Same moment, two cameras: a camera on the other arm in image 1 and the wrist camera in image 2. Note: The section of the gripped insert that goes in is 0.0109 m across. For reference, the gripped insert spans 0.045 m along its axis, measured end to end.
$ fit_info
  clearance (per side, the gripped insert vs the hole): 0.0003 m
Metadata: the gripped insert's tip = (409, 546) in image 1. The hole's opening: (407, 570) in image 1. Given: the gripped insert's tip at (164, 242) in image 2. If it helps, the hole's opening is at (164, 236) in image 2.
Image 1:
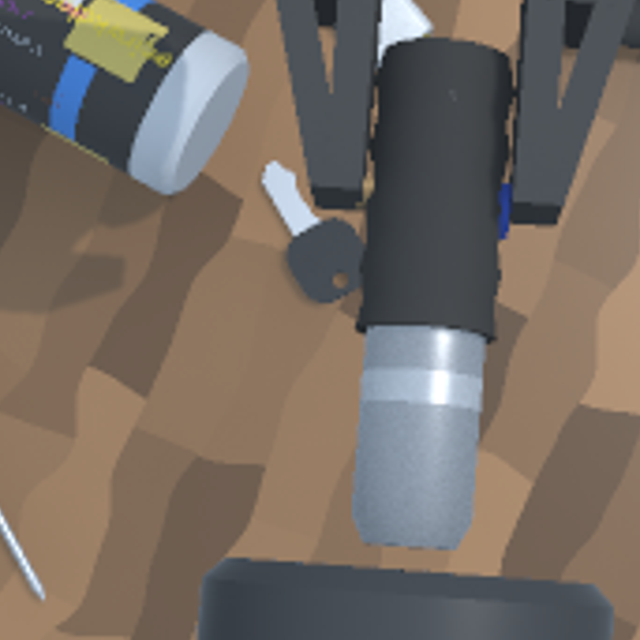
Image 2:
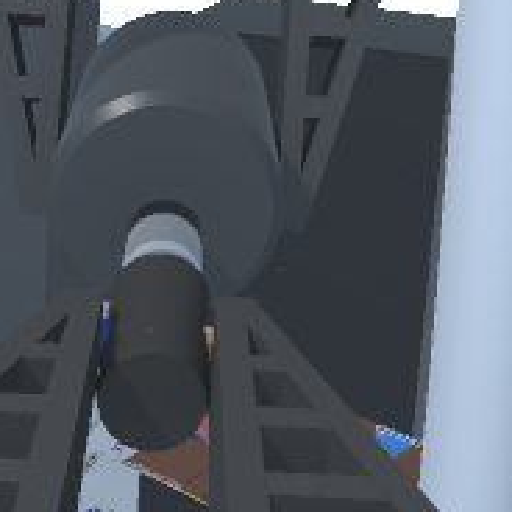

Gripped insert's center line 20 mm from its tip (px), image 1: (426, 325)
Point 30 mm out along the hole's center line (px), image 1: (433, 240)
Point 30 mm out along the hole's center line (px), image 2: (157, 330)
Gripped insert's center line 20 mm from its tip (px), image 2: (159, 302)
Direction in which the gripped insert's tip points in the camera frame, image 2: [-0.05, -0.21, 0.98]
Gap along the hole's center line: 2.1 mm
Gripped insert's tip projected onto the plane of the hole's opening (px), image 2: (164, 236)
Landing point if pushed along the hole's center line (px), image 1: (407, 570)

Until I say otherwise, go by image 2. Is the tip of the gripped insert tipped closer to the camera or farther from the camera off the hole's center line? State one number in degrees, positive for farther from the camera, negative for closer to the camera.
0.0
